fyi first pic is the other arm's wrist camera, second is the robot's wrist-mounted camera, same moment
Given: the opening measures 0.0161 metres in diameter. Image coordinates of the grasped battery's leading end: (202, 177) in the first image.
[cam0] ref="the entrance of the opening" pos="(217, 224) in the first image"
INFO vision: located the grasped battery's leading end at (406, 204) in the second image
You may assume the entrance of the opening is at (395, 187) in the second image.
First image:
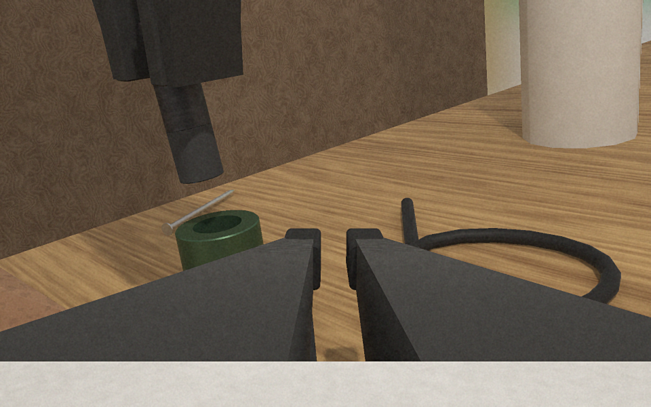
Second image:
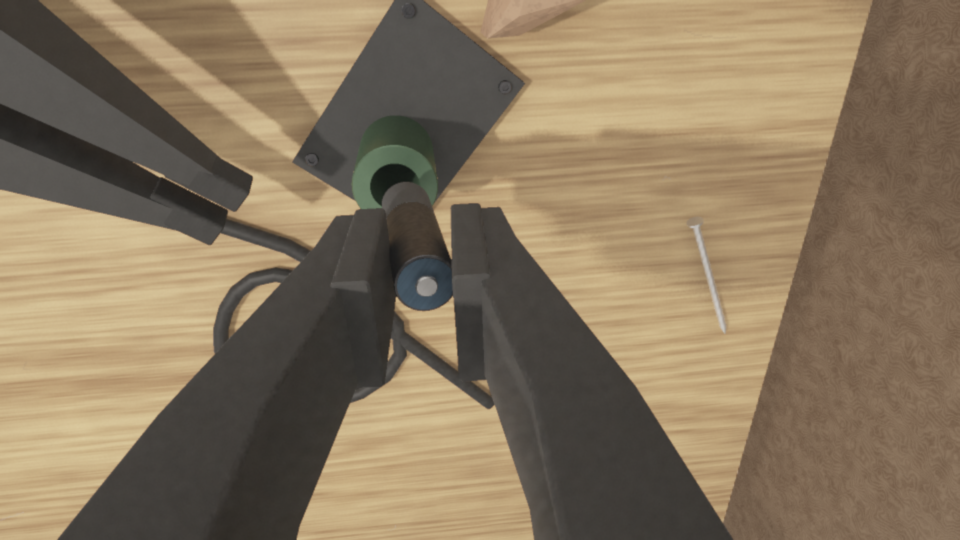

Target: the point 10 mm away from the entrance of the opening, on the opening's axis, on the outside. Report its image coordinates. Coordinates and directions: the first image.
(211, 195)
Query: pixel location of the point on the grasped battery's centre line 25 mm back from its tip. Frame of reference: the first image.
(181, 101)
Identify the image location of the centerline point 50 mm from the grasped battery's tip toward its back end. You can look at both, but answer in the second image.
(426, 284)
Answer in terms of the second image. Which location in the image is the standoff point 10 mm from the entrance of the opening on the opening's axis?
(394, 199)
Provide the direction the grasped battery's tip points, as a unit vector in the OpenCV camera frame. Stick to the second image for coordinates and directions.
[-0.20, -0.45, 0.87]
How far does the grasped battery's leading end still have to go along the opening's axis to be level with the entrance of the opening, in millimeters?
15.4 mm
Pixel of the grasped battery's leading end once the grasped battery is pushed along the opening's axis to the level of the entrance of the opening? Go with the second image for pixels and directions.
(405, 186)
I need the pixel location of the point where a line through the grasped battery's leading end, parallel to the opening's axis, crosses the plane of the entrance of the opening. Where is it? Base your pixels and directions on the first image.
(211, 222)
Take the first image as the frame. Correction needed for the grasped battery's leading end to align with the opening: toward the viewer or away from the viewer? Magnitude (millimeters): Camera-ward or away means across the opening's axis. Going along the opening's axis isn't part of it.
toward, 2.9 mm
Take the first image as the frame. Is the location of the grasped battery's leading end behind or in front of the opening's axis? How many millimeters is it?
behind, 2.9 mm
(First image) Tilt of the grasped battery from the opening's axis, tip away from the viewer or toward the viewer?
toward
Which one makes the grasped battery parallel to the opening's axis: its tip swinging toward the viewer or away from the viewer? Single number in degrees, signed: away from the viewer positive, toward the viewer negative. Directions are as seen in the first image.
4
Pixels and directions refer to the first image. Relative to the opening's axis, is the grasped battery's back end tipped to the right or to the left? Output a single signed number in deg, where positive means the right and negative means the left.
-4
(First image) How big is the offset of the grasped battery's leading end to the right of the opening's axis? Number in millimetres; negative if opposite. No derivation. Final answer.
-1.8
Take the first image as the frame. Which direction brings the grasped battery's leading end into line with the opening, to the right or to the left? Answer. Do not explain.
right
